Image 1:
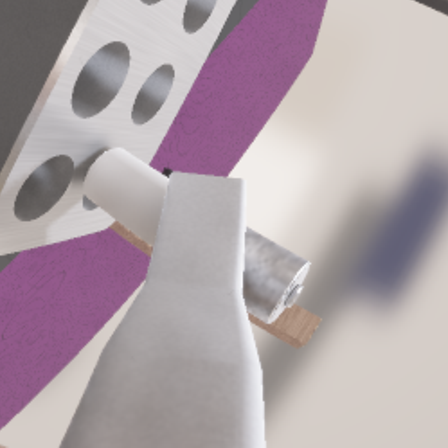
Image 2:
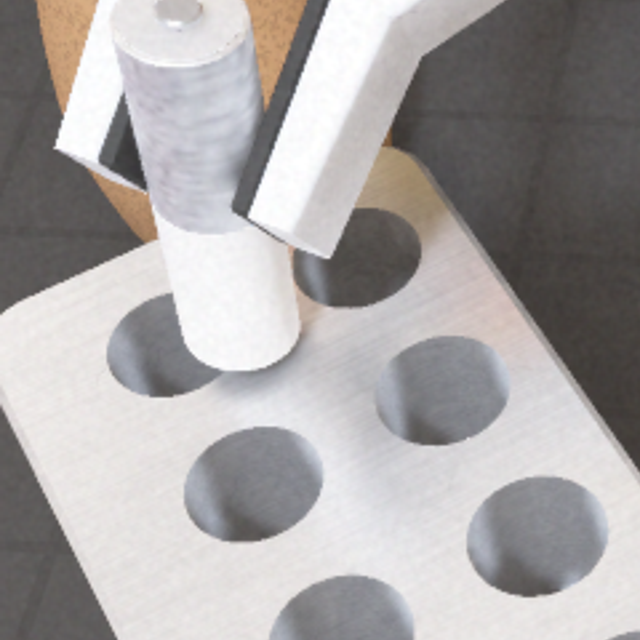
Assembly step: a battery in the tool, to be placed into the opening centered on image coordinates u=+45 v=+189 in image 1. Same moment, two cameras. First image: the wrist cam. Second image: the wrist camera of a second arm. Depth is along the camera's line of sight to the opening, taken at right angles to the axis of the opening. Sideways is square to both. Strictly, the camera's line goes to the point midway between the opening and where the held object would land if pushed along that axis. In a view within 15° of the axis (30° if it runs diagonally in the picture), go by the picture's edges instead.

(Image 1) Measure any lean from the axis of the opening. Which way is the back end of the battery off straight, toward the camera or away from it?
Toward the camera, by 10°.
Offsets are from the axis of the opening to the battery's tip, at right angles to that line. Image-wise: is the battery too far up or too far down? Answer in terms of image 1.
Too far up
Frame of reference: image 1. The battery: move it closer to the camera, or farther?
Closer
